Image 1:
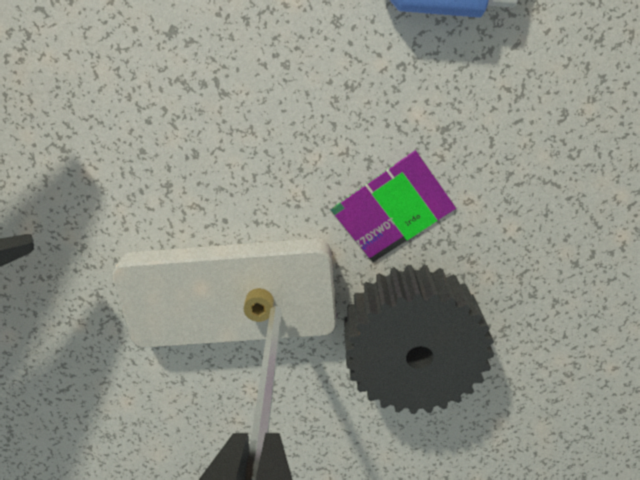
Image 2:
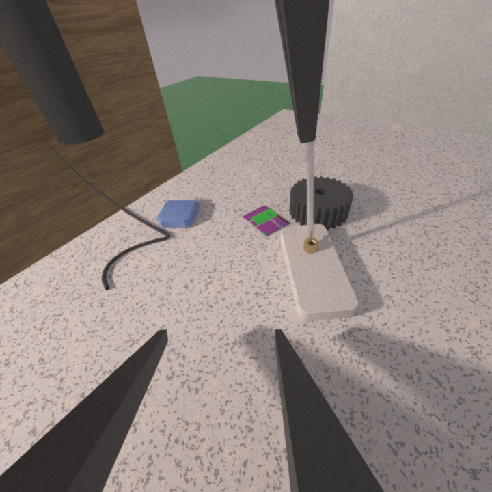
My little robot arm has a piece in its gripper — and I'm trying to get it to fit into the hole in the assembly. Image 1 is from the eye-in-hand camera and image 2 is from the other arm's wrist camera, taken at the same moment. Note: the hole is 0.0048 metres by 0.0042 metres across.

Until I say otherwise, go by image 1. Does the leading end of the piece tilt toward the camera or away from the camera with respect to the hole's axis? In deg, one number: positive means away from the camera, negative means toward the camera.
+5.9
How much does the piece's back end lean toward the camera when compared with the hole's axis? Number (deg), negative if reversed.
+5.9
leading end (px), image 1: [276, 310]
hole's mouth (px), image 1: [257, 309]
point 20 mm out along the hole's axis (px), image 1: [250, 345]
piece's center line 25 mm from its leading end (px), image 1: [271, 349]
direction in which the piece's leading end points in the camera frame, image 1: [-0.02, -0.34, 0.94]
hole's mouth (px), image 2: [311, 242]
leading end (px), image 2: [310, 235]
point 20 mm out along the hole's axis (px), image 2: [315, 219]
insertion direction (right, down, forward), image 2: [0.07, 0.72, 0.70]
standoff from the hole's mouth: 0.3 mm
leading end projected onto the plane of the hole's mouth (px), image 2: [310, 236]
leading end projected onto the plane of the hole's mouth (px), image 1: [276, 310]
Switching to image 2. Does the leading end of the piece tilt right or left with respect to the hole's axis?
right
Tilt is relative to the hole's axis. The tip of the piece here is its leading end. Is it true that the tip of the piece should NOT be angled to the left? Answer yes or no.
no
